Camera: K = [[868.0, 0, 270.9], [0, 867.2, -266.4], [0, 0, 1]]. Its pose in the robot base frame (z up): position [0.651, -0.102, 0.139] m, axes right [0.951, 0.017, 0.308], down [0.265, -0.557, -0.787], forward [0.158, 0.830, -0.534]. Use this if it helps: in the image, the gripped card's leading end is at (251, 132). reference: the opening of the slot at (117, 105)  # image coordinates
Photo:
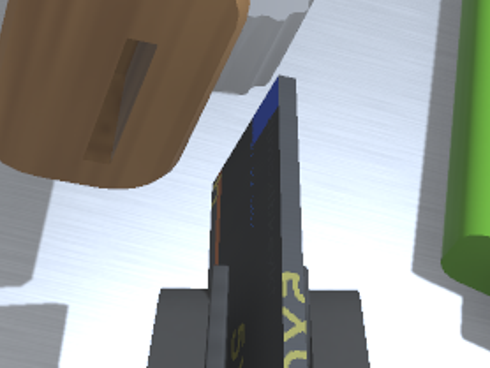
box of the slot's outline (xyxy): [82, 38, 158, 164]
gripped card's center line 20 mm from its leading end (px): (250, 322)
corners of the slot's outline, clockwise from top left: (126, 38), (158, 44), (109, 164), (82, 159)
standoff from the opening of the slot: 1 mm
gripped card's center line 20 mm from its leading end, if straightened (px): (244, 321)
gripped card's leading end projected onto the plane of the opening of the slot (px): (251, 124)
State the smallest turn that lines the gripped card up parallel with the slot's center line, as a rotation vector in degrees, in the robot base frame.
[0, 0, -2]
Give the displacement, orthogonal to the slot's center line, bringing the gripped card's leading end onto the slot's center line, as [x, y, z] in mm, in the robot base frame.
[-16.1, 0.0, -1.6]
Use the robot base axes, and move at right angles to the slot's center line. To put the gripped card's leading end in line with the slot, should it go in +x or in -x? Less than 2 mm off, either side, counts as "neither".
-x
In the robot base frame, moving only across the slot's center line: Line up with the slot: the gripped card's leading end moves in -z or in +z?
-z
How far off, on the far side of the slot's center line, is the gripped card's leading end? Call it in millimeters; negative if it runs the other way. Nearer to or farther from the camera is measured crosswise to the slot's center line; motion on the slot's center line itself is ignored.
2
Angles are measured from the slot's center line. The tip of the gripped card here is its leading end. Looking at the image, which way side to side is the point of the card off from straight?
Left
